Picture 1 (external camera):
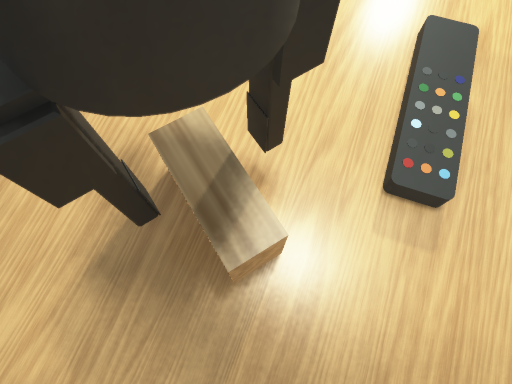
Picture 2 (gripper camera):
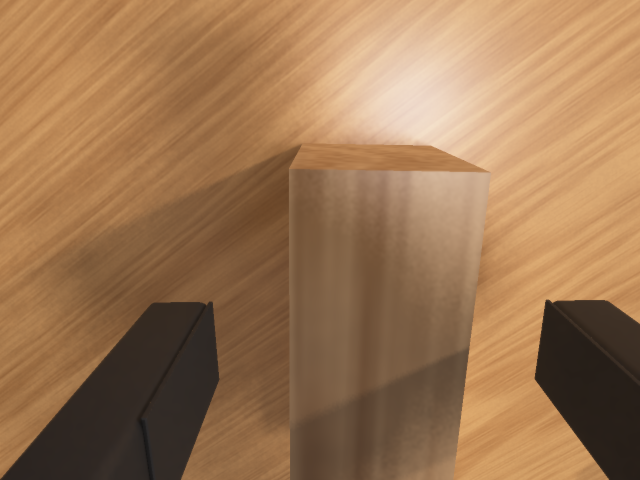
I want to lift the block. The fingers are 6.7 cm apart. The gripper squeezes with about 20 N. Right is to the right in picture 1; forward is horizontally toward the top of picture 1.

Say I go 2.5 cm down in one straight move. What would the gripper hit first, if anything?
Nothing
